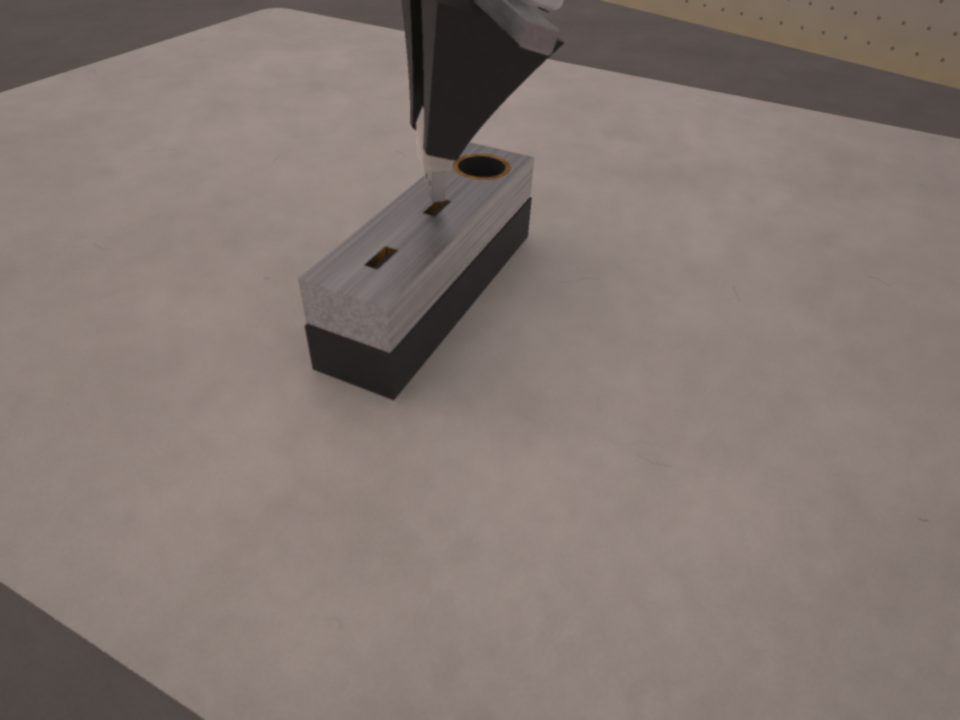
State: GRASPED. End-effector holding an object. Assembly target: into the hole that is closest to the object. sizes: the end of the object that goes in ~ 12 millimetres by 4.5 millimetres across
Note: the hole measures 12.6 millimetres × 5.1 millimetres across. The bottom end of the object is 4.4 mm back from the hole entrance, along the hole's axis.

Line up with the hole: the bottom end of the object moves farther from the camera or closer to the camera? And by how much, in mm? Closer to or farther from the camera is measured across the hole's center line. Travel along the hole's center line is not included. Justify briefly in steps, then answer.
Tip at [434, 194], hole at [437, 207]
Gap along the axis ≈ 4.4 mm
Pushed straight in, it lands at [434, 205]
Its miss has a component of 1.6 px farther from the camera
Scale that way ≈ 1.4 px/mm
Offset = 1.6 / 1.4 = 1.1 mm
So: 1.1 mm closer
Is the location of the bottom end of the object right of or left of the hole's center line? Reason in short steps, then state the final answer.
Tip at [434, 194], hole at [437, 207]
Gap along the axis ≈ 4.4 mm
Pushed straight in, it lands at [434, 205]
Its miss has a component of 2.2 px left
Scale that way ≈ 2.85 px/mm
Offset = 2.2 / 2.85 = 0.8 mm
So: left
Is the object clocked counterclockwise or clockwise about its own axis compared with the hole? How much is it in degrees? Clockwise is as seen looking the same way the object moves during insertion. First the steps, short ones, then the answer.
Across its tip, its midline runs from [428, 194] to [441, 193]
Matched to the hole, that would run from [429, 192] to [440, 195]
So it's rolled about 42° counterclockwise
So: 42° counterclockwise
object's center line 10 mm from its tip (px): [434, 166]
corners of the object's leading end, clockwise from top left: [424, 186], [437, 185], [445, 201], [432, 202]
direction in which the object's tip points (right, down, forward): [-0.04, 0.75, 0.66]
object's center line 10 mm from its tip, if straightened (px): [434, 166]
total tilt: 1°
